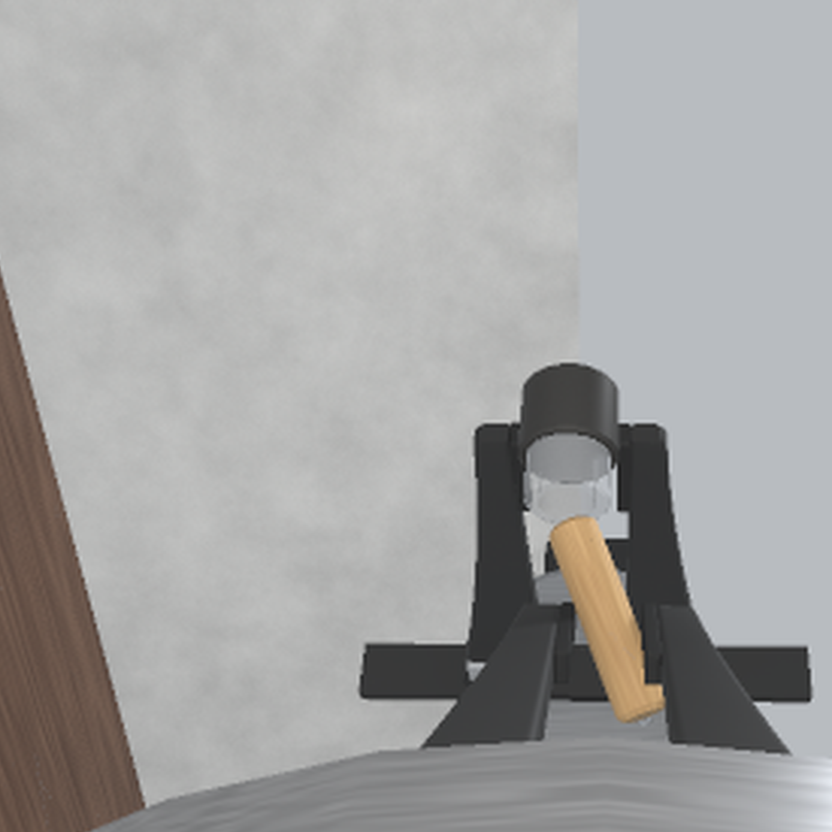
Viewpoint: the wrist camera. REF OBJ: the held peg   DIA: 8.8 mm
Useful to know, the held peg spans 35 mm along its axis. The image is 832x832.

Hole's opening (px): [567, 504]
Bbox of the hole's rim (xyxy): [537, 488, 596, 519]
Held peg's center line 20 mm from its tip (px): [611, 630]
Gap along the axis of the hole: 3 mm
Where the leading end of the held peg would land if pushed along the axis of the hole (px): [571, 509]

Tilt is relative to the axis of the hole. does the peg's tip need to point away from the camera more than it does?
yes

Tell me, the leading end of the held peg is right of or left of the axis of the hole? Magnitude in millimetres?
1 mm right

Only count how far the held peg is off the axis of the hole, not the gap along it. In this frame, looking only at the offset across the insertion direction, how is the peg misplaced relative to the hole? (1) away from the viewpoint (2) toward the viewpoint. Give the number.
1

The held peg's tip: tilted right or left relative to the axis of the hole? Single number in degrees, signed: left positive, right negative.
21

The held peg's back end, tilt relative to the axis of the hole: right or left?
Right
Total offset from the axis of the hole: 2 mm
